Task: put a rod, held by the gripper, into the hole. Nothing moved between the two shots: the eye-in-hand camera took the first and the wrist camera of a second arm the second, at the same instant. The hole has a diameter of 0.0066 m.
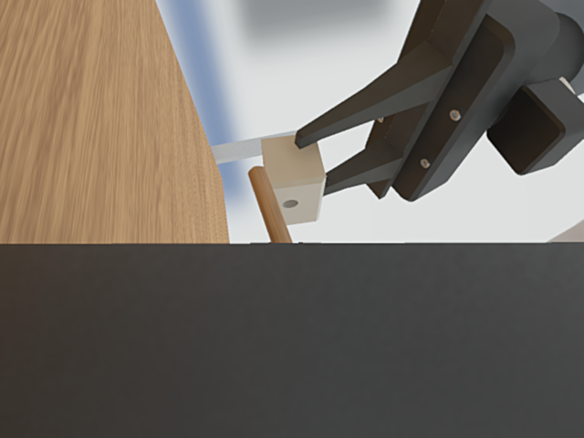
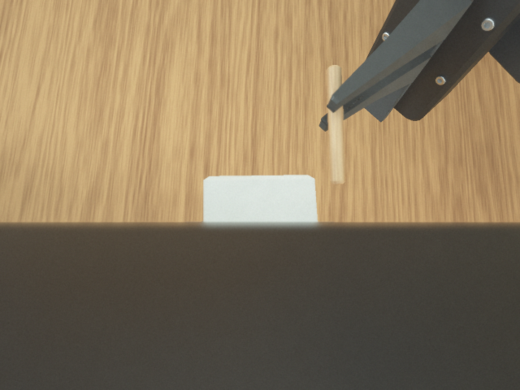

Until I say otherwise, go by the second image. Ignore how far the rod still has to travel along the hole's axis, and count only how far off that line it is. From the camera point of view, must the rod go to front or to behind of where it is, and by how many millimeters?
To front, 19 mm
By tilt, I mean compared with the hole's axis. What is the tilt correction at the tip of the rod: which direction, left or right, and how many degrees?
Right, 2°
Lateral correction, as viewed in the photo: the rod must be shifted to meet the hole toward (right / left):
Left
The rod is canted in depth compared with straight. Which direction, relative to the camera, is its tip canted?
Away from the camera
